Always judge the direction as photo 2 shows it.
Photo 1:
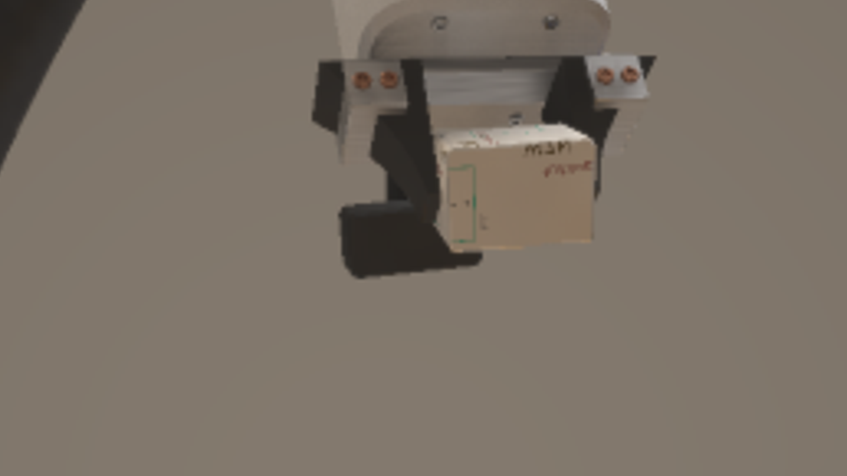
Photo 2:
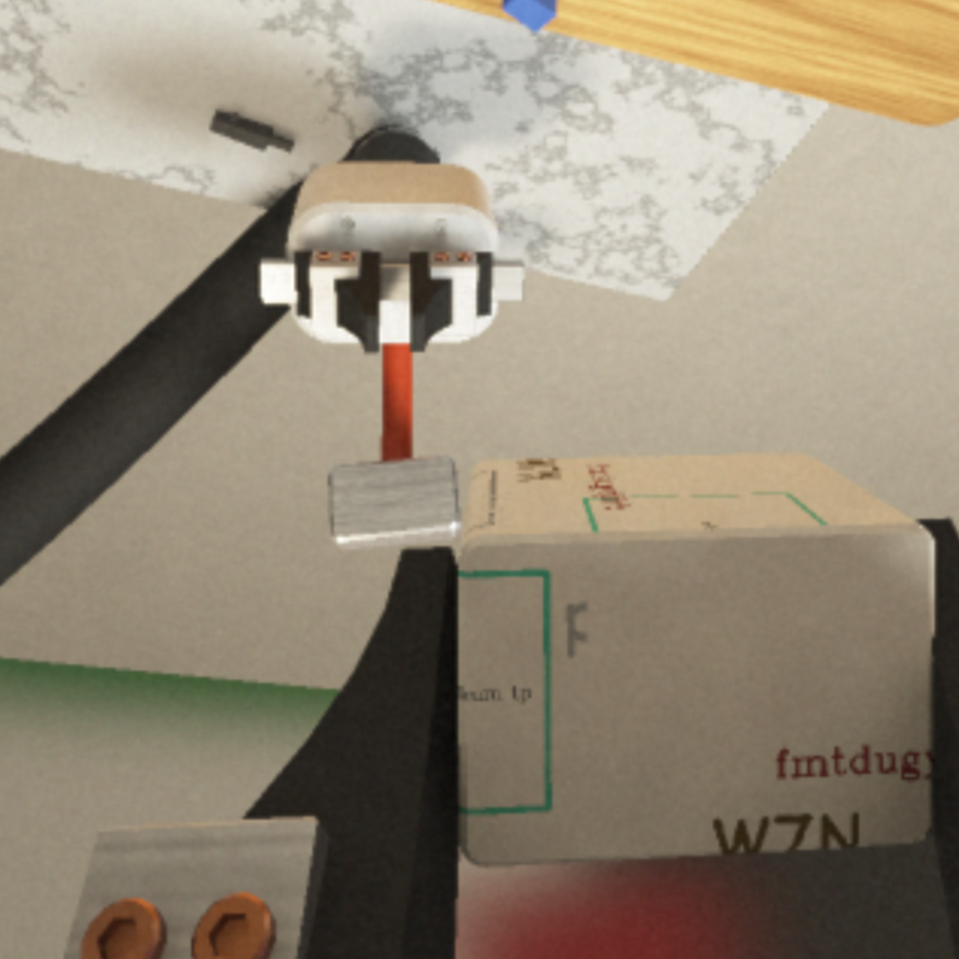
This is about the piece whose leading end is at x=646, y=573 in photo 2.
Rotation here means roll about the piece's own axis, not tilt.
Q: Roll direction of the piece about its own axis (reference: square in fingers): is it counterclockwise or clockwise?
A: Clockwise
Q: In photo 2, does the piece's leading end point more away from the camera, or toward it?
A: Away
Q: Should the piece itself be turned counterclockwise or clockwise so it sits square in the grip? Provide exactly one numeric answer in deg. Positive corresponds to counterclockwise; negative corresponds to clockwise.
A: 3
